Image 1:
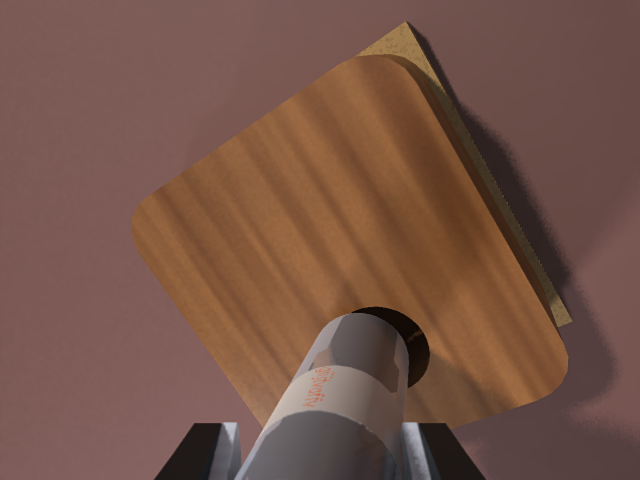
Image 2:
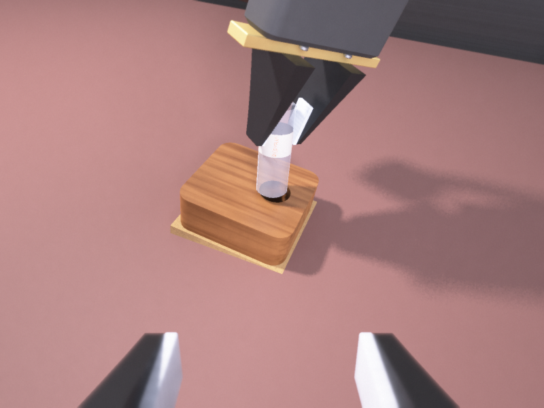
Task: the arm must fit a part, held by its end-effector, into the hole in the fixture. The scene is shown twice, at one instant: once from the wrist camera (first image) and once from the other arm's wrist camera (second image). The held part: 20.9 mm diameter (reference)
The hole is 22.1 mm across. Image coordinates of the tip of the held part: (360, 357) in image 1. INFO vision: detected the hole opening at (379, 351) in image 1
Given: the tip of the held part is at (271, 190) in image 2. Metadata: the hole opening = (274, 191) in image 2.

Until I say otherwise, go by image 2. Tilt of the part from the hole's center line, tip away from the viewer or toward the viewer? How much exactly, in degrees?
toward, 10 degrees
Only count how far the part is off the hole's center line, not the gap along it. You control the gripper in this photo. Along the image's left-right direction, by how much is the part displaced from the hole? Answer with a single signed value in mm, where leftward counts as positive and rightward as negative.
+2.5 mm
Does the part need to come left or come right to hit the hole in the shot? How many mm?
Right, 2.5 mm
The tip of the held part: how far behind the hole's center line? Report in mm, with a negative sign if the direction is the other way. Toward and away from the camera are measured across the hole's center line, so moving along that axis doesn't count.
-2.8
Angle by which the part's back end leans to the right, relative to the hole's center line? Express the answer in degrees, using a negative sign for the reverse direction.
-5
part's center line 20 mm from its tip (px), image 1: (348, 398)
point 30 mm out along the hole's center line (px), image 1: (355, 445)
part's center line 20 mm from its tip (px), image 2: (273, 164)
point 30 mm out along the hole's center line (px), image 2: (282, 157)
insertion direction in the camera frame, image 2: [-0.14, 0.71, 0.69]
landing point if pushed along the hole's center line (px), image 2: (270, 193)
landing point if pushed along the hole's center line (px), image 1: (362, 350)
